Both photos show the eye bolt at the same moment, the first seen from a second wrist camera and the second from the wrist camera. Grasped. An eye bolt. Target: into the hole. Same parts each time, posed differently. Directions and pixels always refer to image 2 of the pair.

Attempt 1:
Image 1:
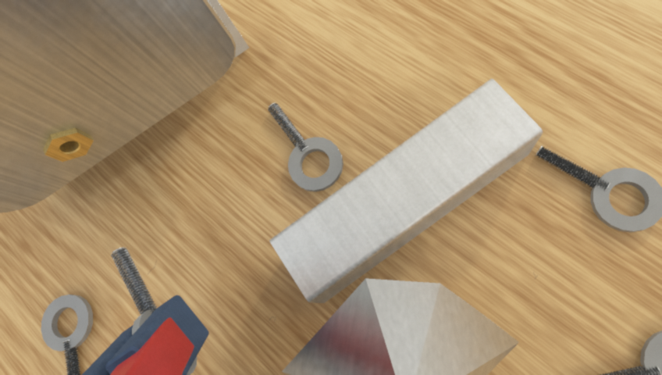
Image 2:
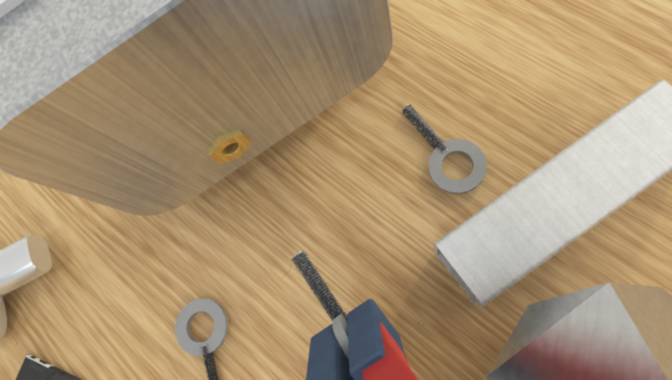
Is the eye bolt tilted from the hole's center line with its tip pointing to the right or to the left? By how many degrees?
3° left

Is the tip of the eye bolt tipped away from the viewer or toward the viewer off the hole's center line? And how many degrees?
1° away

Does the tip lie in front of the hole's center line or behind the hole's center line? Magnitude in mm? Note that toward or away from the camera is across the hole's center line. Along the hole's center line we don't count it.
0.8 mm in front
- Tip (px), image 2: (297, 255)

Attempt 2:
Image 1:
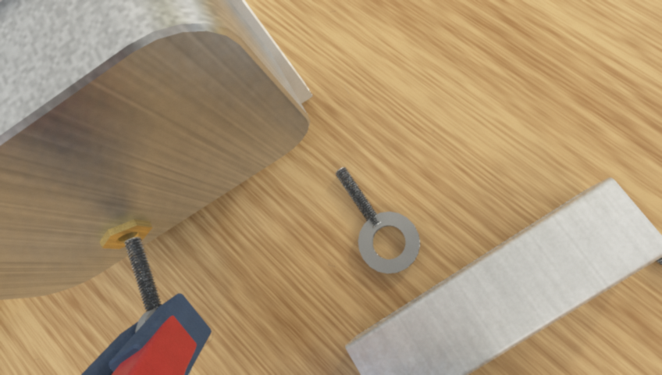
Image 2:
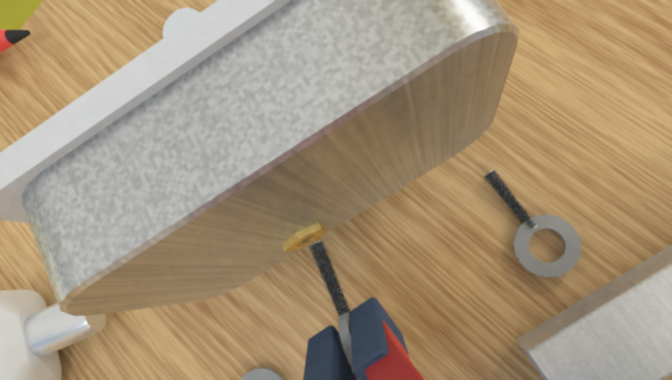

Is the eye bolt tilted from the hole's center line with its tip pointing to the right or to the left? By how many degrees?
6° right

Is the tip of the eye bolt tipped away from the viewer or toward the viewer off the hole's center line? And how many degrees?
3° toward

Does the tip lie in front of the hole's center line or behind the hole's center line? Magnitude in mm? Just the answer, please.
2.2 mm in front
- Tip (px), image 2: (315, 243)

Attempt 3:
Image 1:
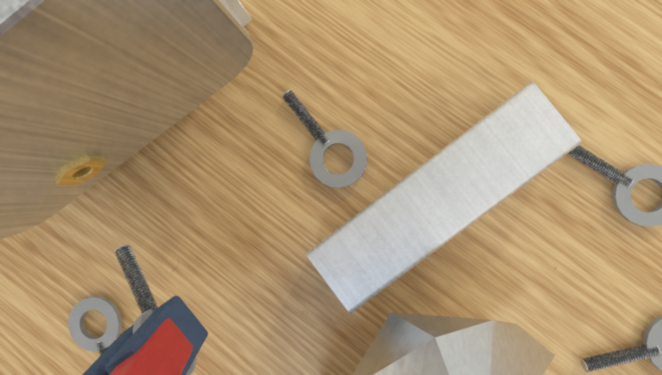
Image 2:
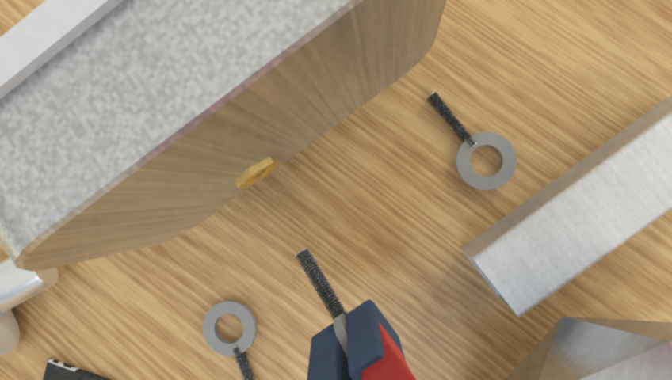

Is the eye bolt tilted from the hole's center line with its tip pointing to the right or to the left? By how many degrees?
3° right

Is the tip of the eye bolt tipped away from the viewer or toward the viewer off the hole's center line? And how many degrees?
14° away

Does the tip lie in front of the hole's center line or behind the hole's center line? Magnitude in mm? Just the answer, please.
0.6 mm behind
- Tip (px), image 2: (301, 252)

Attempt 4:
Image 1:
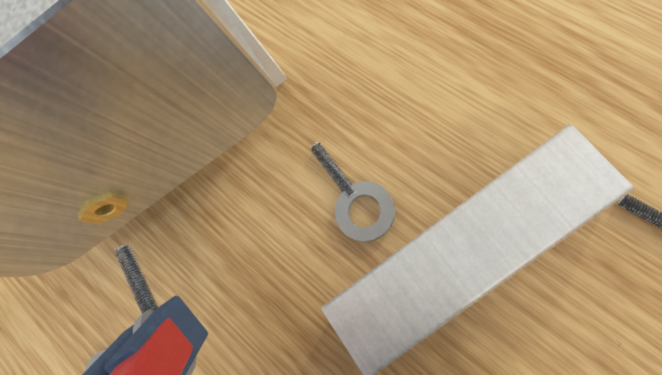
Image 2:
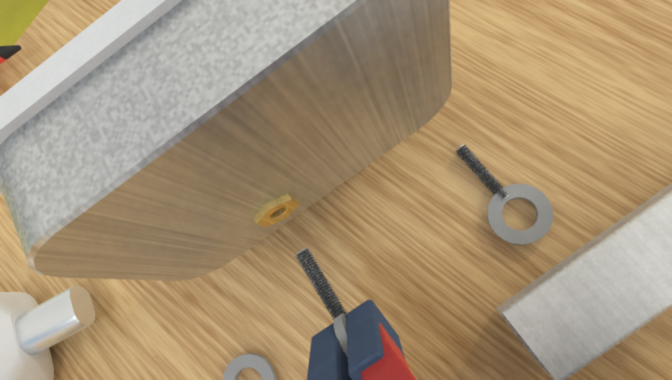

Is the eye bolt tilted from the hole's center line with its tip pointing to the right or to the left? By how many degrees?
0°

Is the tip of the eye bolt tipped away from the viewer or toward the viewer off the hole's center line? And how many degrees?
0°

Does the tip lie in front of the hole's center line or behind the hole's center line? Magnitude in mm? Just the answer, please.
0.0 mm
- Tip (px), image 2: (301, 252)
